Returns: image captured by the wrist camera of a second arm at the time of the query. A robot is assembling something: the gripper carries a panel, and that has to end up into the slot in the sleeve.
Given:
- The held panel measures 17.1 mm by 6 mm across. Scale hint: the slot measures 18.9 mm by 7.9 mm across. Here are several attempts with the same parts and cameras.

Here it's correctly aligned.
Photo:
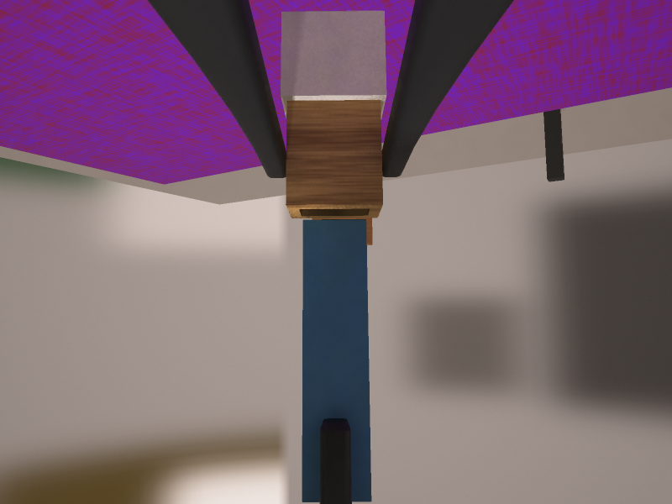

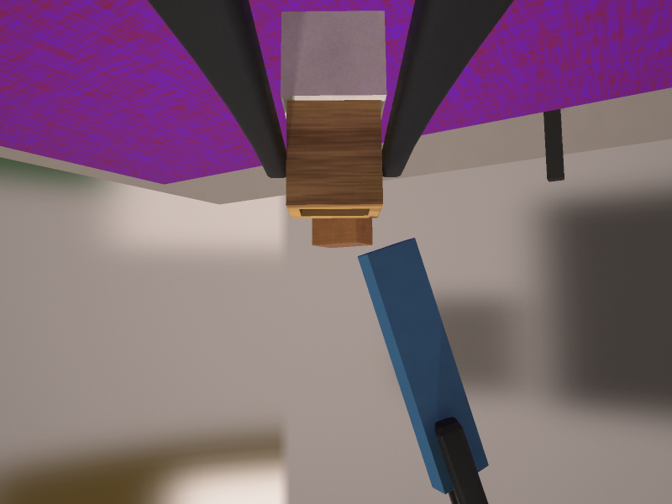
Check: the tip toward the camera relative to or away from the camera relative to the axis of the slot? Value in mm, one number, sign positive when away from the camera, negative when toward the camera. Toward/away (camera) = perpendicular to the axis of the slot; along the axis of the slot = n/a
10

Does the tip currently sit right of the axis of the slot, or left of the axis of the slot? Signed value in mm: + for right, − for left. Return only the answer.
15

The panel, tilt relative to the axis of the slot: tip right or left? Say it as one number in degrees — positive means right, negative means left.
-17

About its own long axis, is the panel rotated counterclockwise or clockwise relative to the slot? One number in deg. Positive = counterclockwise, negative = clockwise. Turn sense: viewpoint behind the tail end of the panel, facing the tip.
-24

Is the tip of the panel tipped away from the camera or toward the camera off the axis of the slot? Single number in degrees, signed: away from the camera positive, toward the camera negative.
-10

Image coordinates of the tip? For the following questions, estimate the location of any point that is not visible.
(386, 246)

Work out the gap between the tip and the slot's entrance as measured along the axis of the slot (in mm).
8 mm

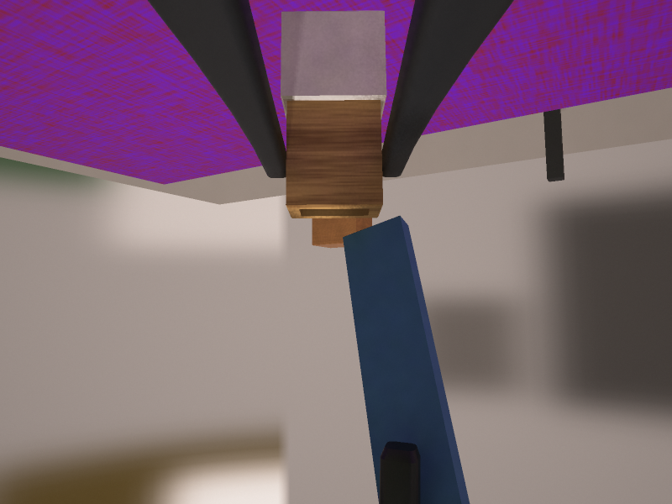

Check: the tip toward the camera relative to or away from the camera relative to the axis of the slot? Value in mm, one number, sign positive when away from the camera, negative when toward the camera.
0

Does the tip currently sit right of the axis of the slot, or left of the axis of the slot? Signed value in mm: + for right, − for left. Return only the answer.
11

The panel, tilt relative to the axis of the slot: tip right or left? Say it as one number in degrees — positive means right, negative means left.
-7

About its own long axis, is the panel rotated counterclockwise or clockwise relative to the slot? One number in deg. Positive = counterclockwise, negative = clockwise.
28

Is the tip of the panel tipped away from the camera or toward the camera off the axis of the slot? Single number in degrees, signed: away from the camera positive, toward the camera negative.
20

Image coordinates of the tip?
(375, 230)

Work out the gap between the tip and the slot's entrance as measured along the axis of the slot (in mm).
5 mm

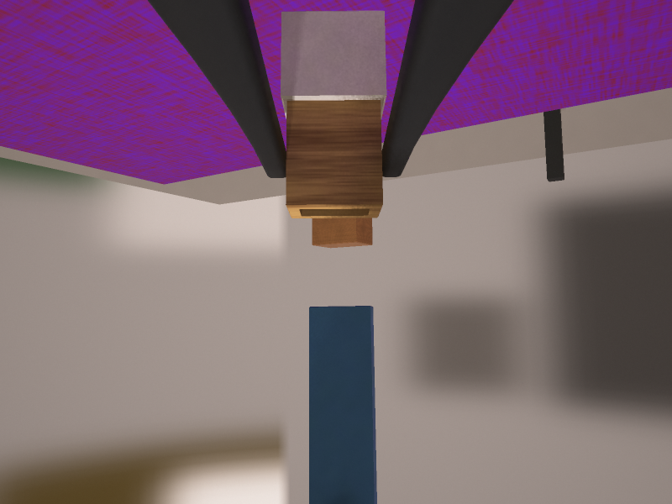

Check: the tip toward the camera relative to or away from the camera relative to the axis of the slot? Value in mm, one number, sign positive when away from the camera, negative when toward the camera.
5

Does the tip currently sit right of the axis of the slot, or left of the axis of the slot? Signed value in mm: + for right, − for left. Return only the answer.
2

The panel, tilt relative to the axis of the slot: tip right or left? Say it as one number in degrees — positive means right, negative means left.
0

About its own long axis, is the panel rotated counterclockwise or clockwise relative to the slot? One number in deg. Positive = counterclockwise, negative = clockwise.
11

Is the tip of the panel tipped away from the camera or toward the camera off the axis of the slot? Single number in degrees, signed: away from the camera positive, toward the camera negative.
0

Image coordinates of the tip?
(341, 306)

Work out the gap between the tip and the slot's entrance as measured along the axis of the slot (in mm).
26 mm

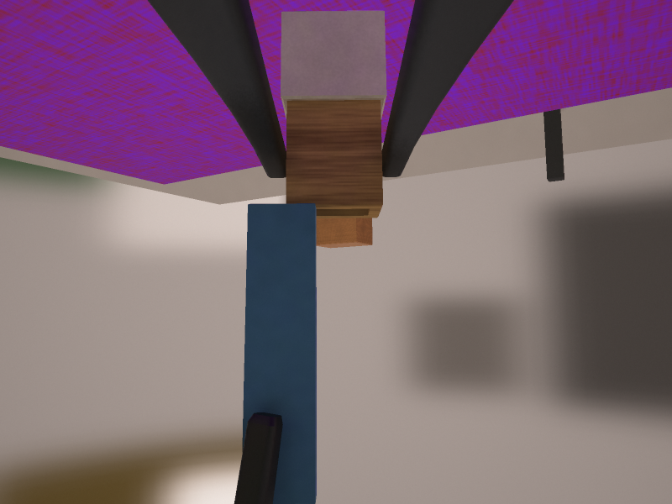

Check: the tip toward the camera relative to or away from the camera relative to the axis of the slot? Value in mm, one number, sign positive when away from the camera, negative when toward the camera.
-7

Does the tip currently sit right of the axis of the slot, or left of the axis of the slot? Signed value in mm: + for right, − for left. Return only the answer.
-14

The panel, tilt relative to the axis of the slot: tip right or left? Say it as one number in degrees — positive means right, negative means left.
0

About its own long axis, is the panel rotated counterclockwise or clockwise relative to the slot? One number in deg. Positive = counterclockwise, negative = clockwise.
0

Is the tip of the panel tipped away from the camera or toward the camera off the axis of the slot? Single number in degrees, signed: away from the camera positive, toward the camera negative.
0

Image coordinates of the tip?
(282, 206)

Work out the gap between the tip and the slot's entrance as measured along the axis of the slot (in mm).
0 mm

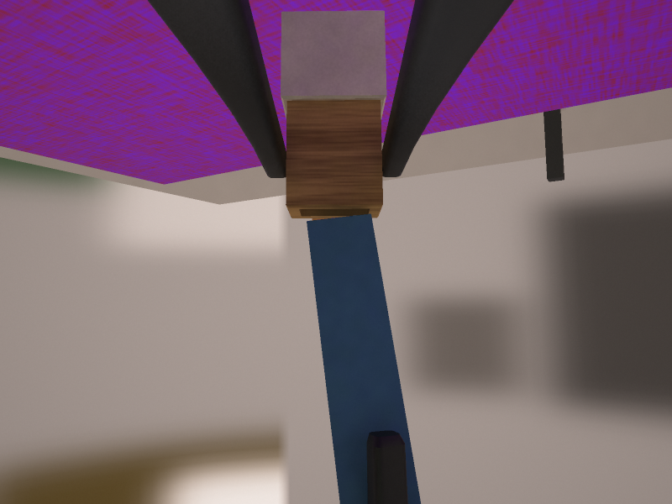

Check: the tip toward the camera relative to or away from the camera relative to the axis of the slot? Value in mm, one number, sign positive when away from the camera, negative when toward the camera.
-3

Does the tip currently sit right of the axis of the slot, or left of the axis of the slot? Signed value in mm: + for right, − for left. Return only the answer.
1

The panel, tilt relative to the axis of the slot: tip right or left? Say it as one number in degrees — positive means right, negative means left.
-7

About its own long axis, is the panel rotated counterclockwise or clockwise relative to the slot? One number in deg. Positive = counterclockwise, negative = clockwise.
-1

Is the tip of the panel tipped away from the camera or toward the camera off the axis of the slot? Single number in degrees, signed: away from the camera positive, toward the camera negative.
11

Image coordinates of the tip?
(338, 221)

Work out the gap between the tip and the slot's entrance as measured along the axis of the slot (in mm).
3 mm

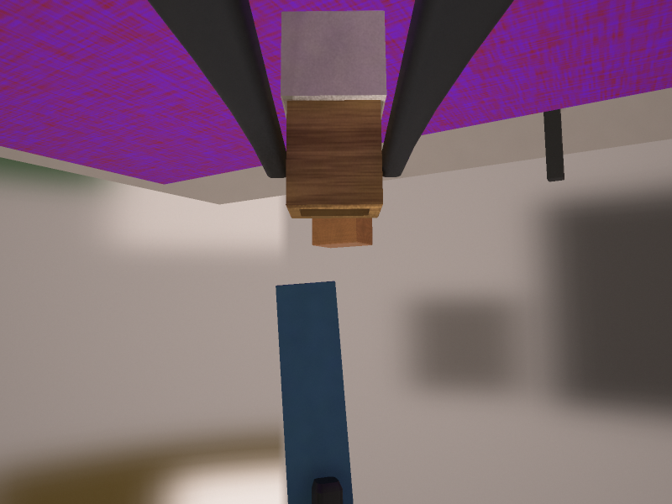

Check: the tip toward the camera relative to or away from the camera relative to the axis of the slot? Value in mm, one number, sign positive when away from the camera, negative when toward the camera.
11

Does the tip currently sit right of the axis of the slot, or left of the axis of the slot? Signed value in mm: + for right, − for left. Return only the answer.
-8

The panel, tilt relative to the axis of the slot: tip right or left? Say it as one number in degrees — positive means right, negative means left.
-4

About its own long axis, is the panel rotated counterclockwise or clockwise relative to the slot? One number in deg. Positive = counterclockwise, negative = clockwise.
-2

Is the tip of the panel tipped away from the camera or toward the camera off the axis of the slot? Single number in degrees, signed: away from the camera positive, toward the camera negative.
2

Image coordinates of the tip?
(305, 284)

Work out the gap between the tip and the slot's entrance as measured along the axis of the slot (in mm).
19 mm
